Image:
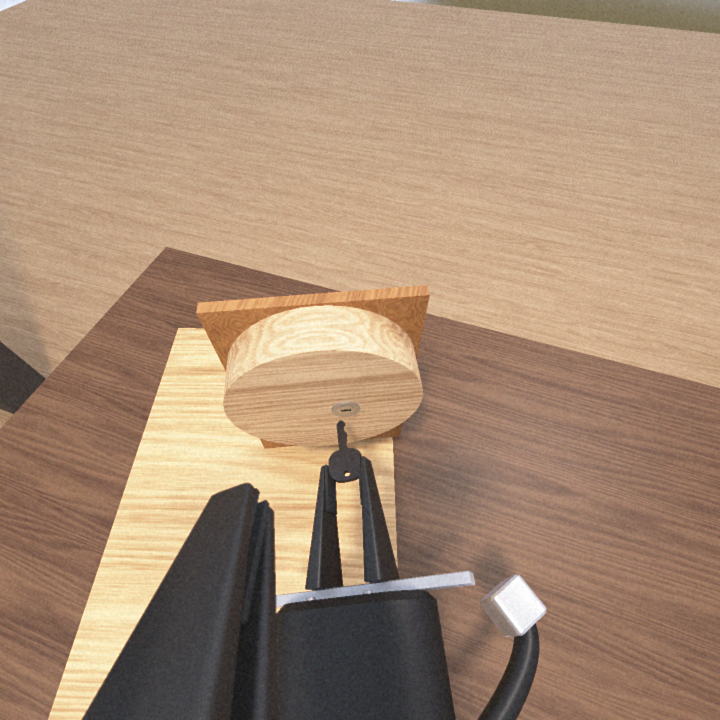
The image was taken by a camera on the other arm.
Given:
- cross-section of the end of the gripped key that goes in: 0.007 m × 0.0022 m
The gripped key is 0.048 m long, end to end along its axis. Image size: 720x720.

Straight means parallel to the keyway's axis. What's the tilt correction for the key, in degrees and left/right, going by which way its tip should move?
2° right

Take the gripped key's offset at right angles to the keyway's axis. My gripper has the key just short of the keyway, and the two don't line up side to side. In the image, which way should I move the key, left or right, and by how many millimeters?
Right, 4 mm

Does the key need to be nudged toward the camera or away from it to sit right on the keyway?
Toward it

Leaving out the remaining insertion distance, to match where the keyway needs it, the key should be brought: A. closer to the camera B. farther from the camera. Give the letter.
A

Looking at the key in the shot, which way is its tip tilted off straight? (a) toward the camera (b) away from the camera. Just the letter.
b

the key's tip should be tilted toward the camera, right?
yes
